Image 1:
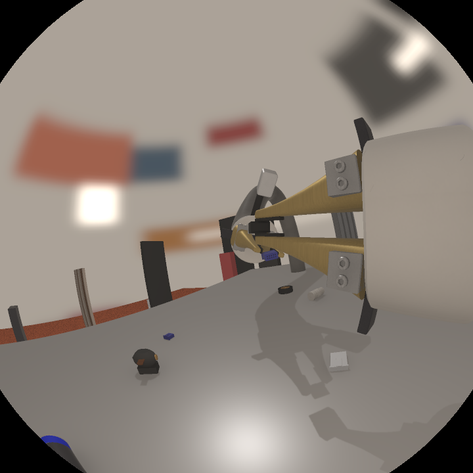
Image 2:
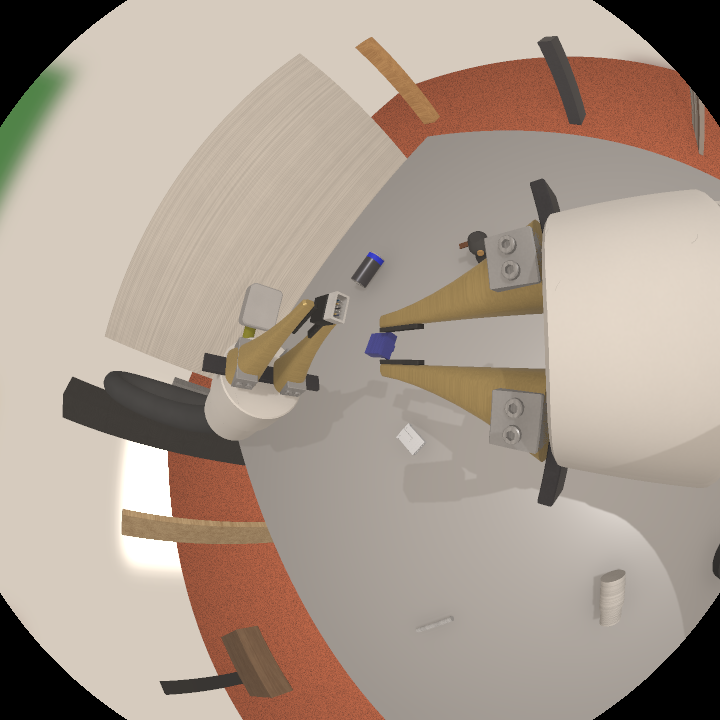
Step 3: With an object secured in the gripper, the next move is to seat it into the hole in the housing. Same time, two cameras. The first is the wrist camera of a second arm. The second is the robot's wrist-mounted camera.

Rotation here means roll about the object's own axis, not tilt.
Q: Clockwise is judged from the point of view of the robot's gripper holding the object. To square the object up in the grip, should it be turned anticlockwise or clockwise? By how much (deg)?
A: 25 degrees anticlockwise
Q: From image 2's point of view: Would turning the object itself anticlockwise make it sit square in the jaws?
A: Yes
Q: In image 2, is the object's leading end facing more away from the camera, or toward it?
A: Away
